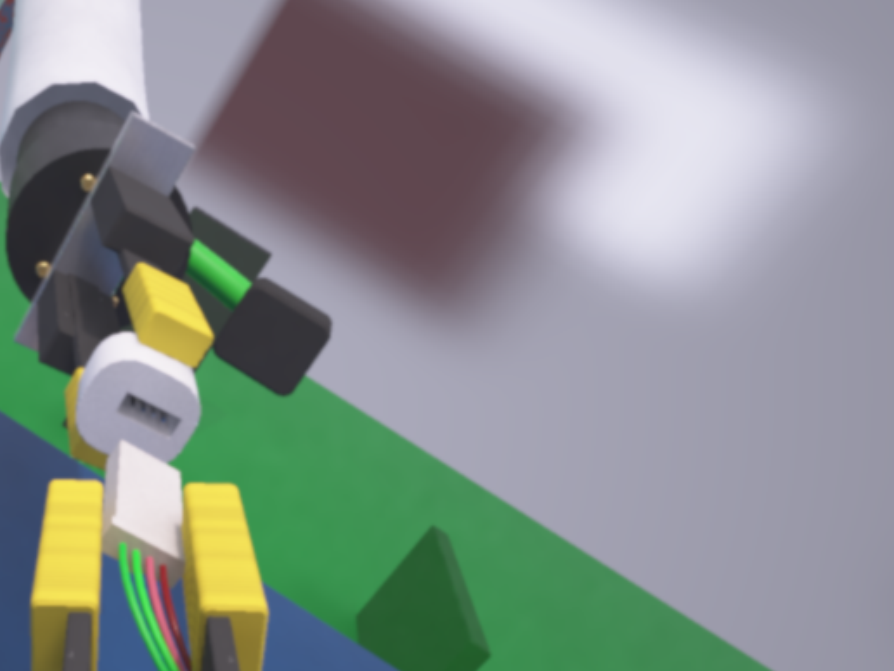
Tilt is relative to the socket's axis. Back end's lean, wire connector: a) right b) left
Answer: b
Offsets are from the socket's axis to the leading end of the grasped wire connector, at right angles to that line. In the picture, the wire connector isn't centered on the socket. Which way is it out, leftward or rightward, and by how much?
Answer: Leftward, 1.7 mm
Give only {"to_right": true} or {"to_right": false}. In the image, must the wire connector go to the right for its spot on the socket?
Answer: {"to_right": true}
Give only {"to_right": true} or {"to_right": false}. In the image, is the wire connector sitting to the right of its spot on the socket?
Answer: {"to_right": false}
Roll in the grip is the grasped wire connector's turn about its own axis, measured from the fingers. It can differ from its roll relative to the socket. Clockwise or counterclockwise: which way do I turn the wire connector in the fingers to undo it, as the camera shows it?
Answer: counterclockwise
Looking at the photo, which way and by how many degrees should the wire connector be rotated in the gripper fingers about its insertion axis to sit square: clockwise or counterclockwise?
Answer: counterclockwise, 30°
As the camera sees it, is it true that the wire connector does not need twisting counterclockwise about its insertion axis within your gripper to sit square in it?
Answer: No
